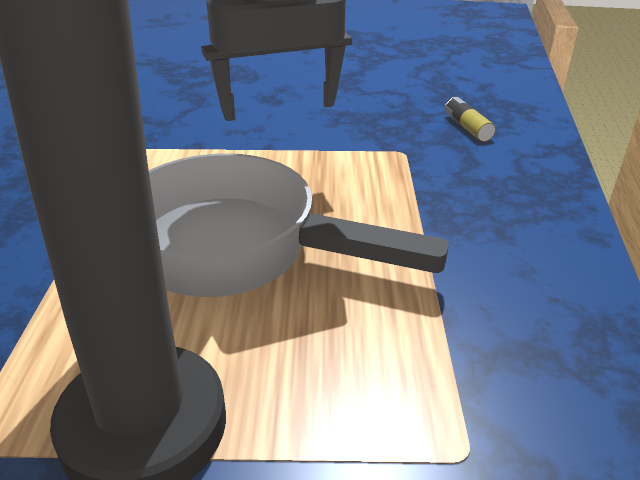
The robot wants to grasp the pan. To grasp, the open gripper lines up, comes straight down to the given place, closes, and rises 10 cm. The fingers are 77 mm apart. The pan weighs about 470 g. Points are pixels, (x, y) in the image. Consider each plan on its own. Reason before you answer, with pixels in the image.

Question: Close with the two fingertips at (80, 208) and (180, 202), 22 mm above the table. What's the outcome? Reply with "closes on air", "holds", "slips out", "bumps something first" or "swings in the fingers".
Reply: Way in: clear.
The fingers overlap it by 19 mm from their tips.
Width at the pads: 9 mm
Once gripped, the pads press on it about 25° from head-on.
Weight: about 470 g
Center of mass: (226, 230), 76 mm horizontally from the middle of where it's gripped
That's more twist than the pads can resist.
Answer: swings in the fingers

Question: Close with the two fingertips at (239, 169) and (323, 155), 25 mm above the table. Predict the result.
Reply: Way in: a finger hits the pan at (235, 154).
Answer: A finger hits the pan on the way in.
